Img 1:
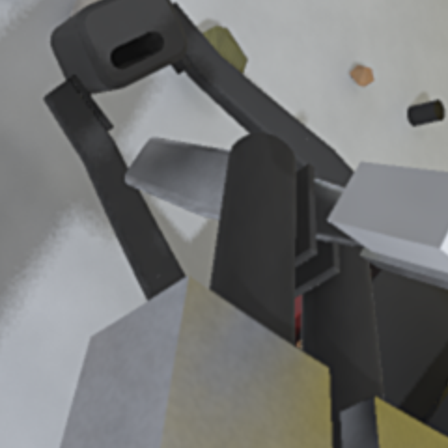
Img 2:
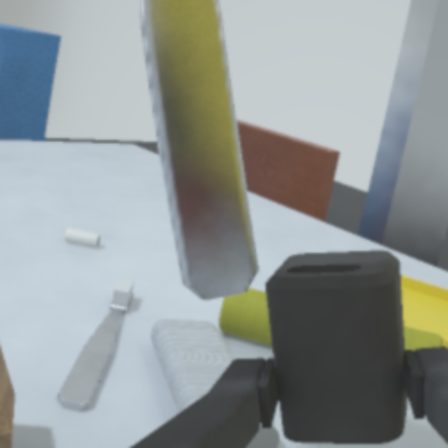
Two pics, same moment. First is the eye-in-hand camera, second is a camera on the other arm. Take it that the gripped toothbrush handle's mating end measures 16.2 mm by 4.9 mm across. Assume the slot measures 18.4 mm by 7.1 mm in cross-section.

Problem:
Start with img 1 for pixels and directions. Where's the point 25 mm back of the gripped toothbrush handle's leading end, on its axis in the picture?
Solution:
[168, 168]

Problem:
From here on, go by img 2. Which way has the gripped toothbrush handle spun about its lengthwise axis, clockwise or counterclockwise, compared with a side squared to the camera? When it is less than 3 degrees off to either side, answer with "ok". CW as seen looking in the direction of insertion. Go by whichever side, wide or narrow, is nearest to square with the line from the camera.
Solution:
counterclockwise

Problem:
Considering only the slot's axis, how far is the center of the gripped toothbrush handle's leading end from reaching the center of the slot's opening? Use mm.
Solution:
3.2 mm

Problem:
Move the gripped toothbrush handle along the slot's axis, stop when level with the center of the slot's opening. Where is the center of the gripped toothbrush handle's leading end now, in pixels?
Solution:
[226, 309]

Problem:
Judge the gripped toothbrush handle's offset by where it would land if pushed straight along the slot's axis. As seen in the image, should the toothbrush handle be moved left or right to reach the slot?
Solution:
Right

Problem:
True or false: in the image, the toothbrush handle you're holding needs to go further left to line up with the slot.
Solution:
False

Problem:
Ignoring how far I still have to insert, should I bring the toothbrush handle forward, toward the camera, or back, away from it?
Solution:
I should bring it back.

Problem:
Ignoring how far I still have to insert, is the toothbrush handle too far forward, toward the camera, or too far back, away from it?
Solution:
It's too far forward.

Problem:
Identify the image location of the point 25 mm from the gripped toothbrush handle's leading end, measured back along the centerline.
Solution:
[204, 176]

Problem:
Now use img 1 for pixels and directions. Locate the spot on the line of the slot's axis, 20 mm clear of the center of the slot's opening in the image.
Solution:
[160, 42]

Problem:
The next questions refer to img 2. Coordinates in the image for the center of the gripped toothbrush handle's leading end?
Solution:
[224, 294]

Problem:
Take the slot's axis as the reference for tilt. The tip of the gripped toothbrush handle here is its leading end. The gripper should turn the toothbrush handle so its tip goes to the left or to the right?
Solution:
So the tip goes to the left.

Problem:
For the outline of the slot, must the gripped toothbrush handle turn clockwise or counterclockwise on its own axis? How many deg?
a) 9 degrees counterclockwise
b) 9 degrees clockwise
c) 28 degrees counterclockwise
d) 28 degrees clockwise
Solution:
d

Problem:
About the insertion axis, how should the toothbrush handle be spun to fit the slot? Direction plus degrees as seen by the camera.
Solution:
CW 28°

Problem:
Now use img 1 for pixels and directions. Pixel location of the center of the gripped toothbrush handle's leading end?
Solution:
[139, 160]

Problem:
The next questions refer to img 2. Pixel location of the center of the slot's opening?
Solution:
[323, 268]

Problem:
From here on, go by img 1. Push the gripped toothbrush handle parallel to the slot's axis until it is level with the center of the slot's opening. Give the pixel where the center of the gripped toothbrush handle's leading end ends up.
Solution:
[136, 159]

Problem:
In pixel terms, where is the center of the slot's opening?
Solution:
[137, 49]

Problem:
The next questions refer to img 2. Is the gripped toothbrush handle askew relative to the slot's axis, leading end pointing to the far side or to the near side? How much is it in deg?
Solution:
1 degree to the far side

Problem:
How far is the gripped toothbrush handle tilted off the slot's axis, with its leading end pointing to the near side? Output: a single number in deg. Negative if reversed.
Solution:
-1

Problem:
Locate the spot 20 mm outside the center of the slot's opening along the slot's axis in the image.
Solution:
[315, 187]
